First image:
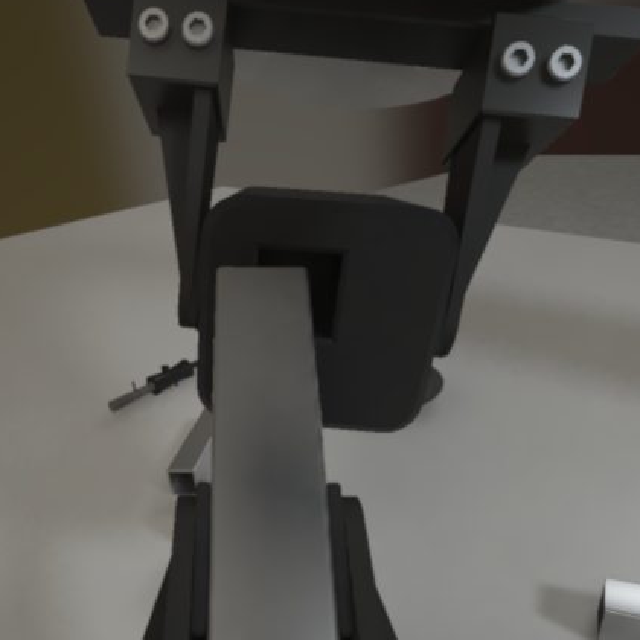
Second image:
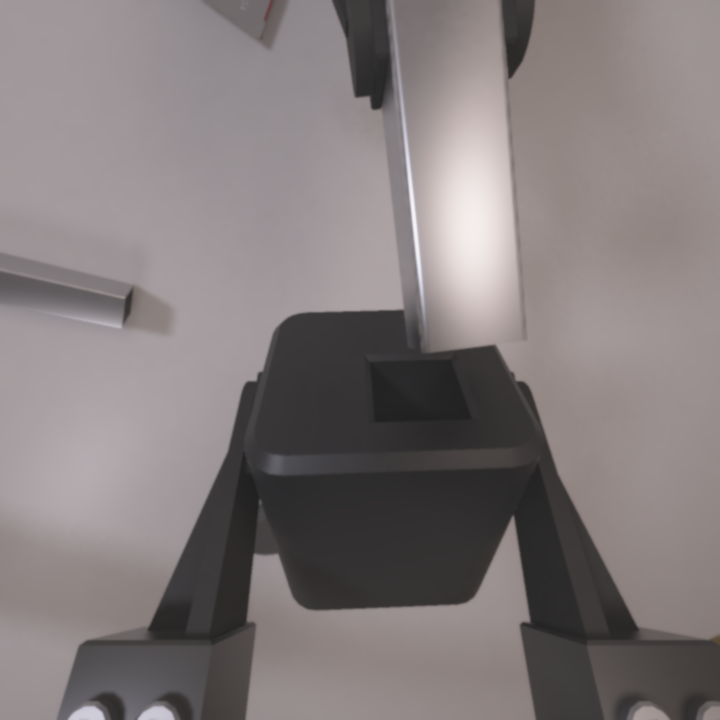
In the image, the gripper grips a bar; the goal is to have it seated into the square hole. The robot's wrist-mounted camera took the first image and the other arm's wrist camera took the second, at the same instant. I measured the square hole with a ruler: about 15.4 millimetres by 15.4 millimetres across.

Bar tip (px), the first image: (260, 302)
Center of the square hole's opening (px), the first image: (296, 295)
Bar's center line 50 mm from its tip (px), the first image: (267, 581)
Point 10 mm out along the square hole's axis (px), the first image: (297, 307)
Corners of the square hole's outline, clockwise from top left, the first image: (258, 248), (344, 255), (331, 340), (251, 333)
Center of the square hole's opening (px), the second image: (416, 383)
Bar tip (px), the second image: (460, 343)
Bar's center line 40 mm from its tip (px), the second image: (435, 71)
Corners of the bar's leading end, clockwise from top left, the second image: (407, 346), (490, 336), (530, 339), (422, 353)
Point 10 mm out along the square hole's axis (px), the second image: (422, 335)
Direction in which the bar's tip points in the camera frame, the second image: [0.12, 0.99, 0.12]
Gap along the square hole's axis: 8.2 mm
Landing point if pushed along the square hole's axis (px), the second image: (453, 382)
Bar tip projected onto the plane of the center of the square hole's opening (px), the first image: (262, 292)
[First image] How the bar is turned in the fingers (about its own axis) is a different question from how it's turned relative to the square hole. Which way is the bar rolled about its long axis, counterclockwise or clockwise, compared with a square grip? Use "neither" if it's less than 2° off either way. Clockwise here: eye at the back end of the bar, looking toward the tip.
neither
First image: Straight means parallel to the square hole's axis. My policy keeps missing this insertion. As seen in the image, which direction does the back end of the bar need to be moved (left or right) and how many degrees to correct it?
Left, 4 degrees
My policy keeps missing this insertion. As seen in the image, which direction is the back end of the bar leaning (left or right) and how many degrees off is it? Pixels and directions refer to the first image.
Right, 4 degrees
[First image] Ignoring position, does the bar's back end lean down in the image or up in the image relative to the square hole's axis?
Down
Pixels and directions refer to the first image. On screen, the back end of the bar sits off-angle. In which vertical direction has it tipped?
Down
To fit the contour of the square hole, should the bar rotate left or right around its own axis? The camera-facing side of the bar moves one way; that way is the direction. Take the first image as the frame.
Right
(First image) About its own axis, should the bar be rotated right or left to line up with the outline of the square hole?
Right
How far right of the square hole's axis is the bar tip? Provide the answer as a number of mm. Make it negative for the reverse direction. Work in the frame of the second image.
6.1
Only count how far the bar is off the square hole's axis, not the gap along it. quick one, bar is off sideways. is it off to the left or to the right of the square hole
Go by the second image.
to the right
